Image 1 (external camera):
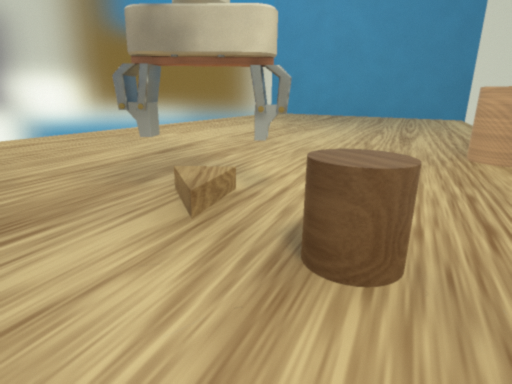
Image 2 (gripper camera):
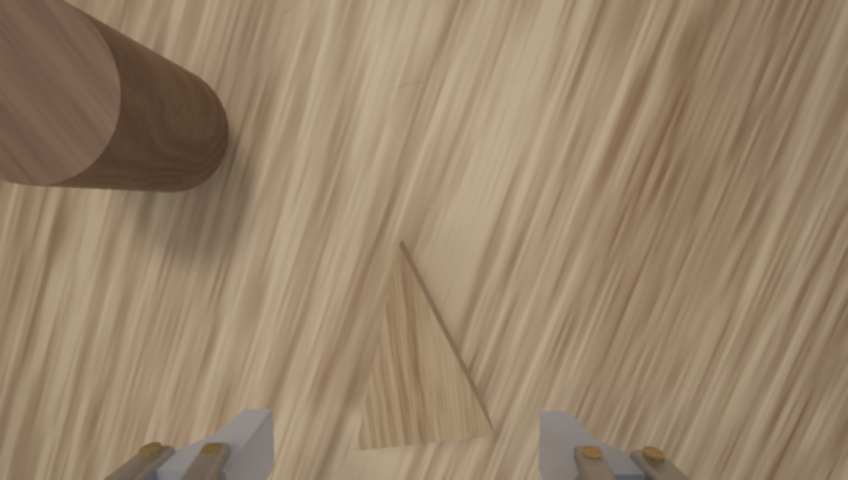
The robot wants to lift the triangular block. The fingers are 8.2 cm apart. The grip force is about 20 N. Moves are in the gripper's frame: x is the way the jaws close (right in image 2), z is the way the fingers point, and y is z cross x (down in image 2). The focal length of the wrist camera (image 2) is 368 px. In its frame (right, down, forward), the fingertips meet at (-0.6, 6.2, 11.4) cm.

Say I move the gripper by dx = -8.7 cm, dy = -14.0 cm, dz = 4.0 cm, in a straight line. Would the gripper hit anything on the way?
Yes.

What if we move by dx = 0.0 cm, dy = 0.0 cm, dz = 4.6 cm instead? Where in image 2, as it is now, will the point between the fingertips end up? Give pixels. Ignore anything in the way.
(412, 373)
